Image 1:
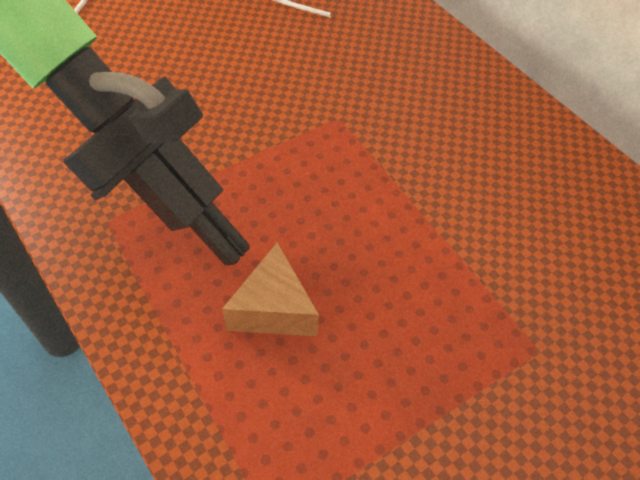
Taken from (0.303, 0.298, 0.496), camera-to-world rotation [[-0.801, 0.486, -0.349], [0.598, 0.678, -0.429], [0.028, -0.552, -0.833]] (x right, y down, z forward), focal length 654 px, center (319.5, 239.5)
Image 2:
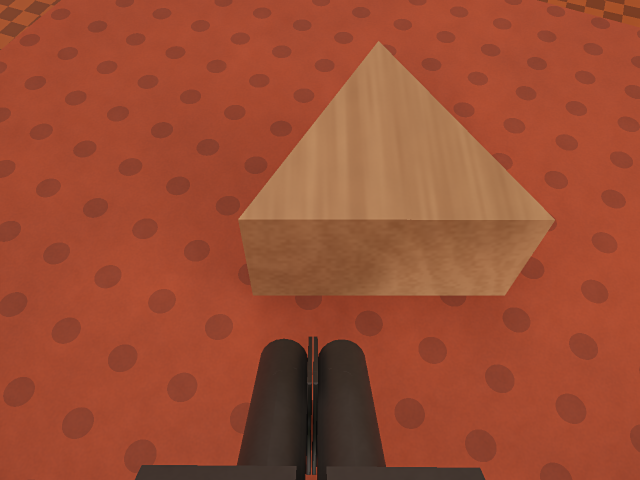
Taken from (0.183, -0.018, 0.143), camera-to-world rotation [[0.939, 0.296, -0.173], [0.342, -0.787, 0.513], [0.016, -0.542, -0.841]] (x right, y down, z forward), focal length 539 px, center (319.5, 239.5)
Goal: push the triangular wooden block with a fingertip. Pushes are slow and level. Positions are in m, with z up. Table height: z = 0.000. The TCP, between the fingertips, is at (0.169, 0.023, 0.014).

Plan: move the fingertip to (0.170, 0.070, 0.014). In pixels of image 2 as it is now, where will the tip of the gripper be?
(372, 228)

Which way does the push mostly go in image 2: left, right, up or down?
up

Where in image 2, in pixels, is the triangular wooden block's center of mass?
(381, 196)

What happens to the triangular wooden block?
It slides along with almost no turn.
